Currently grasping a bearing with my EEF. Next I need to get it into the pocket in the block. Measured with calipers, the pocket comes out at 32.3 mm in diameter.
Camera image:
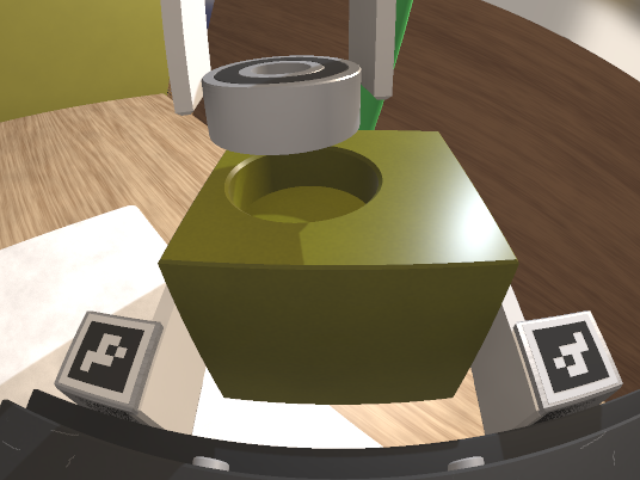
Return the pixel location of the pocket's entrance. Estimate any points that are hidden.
(302, 176)

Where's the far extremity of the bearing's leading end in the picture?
(284, 102)

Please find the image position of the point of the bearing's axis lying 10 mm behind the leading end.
(281, 76)

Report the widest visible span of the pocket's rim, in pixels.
150

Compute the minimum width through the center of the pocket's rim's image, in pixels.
74

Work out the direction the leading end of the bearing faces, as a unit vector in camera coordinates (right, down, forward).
[0.00, 0.85, 0.53]

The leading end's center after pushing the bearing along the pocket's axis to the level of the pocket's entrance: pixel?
(287, 168)

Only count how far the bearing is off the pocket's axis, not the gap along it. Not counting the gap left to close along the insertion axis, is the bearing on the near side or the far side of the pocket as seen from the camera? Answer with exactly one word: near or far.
far

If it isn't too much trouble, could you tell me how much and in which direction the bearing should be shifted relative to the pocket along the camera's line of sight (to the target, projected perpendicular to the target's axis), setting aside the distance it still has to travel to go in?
4.1 mm toward the camera

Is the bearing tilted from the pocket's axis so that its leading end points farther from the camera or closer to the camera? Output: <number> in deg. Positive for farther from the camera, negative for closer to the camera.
0

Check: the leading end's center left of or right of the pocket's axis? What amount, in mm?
3.3 mm left
